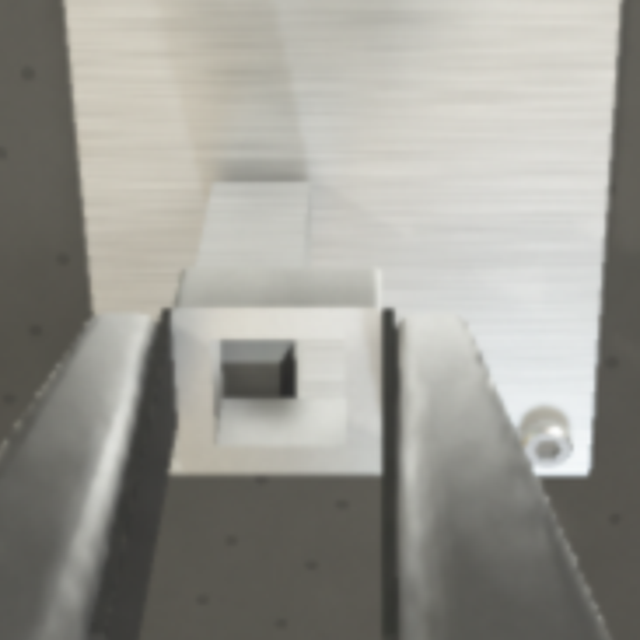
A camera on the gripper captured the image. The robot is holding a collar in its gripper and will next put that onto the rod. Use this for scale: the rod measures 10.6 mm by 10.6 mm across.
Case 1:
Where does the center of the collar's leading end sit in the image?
(283, 348)
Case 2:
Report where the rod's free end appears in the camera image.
(239, 395)
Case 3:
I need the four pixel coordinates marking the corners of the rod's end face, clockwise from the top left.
(196, 362), (279, 362), (281, 427), (200, 427)
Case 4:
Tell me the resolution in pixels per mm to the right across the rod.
10.7
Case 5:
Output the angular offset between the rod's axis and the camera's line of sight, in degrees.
40
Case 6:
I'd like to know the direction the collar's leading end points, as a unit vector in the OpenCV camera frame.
[0.00, -0.40, 0.92]
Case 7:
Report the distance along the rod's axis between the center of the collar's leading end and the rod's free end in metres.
0.0012 m
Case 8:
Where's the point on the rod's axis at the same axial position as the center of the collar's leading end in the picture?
(238, 403)
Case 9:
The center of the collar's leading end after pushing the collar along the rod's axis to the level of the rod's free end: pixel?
(284, 339)
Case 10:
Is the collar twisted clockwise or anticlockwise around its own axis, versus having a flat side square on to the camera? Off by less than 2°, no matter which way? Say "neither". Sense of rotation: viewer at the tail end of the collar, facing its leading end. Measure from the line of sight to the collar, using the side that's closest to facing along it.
Anticlockwise
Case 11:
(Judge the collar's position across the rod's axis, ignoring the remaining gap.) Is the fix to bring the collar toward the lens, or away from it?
Away from the lens, 6.9 mm.
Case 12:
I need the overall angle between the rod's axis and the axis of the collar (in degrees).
0
